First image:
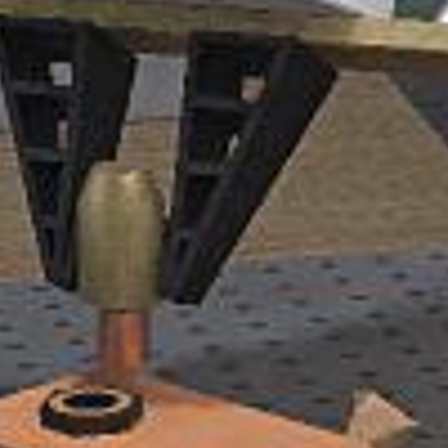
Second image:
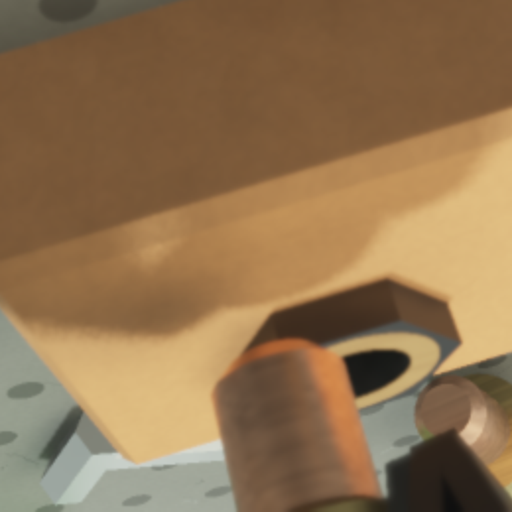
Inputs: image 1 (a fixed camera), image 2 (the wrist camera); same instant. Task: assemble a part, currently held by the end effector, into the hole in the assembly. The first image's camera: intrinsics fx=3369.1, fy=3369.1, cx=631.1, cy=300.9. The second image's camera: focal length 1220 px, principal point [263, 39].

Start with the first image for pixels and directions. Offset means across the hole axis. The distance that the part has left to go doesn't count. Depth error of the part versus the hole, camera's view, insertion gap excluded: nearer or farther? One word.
farther

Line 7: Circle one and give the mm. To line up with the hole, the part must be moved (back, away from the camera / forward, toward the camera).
Forward, toward the camera, 13.8 mm

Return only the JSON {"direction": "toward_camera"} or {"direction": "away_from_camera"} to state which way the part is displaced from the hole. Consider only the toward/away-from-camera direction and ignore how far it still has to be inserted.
{"direction": "away_from_camera"}

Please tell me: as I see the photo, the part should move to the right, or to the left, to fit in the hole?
To the left

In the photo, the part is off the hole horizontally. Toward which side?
The right side

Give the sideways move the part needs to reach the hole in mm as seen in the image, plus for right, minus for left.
-6.4 mm
